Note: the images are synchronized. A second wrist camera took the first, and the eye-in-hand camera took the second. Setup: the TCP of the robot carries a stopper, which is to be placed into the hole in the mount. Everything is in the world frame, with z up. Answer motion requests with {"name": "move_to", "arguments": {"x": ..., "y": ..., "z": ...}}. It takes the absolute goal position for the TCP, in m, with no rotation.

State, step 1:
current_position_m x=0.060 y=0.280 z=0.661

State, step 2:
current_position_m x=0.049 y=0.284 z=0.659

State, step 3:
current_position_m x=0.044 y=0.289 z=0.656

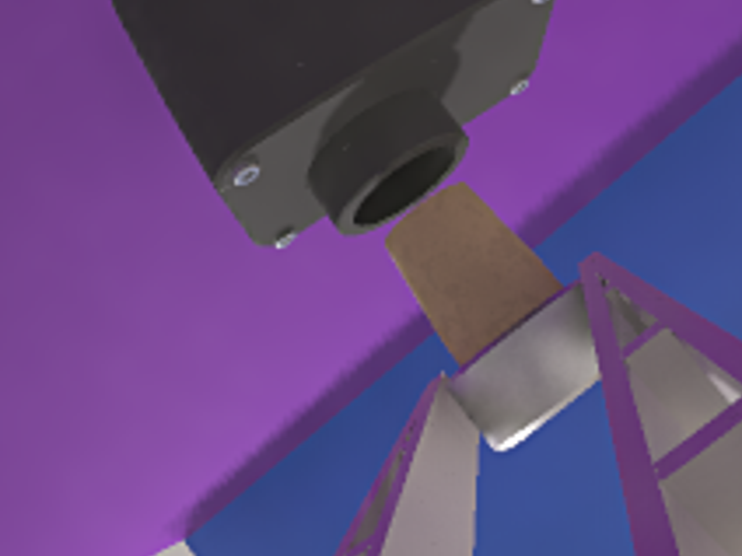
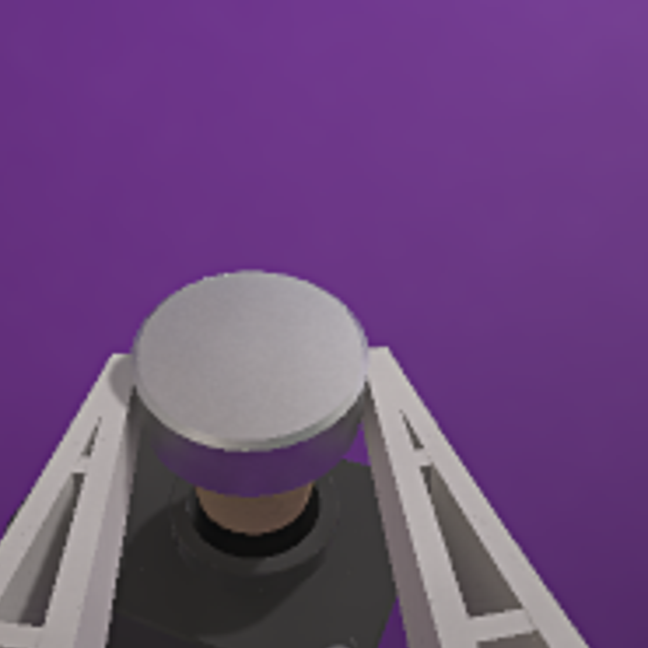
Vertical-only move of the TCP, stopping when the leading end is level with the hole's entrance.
{"name": "move_to", "arguments": {"x": 0.044, "y": 0.289, "z": 0.650}}
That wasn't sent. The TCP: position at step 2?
x=0.049 y=0.284 z=0.659
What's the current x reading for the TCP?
0.044
